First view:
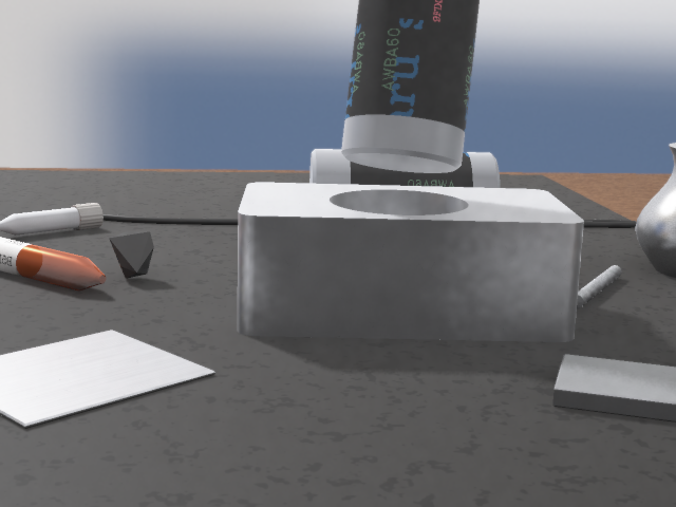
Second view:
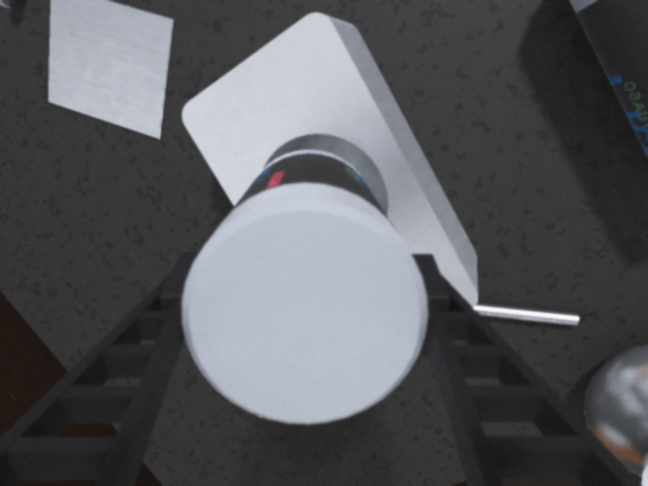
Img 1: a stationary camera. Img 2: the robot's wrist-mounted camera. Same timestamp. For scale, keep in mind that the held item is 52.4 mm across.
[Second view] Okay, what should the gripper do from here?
Swing the held item's rear end 17° left and 4° toward the bottom of the picture, pivoting on its leading end. Then guide it straight in.
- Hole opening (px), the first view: [398, 201]
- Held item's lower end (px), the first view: [400, 163]
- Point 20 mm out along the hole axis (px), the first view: [400, 156]
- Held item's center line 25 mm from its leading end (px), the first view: [407, 106]
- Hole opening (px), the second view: [320, 202]
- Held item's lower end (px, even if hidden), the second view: [309, 212]
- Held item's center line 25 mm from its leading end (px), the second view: [309, 227]
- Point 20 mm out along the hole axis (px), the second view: [306, 215]
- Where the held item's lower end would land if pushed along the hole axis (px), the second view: [321, 202]
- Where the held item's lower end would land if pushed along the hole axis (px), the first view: [398, 201]
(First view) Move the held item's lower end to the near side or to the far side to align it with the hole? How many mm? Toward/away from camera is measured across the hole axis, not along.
Near side, 0.3 mm
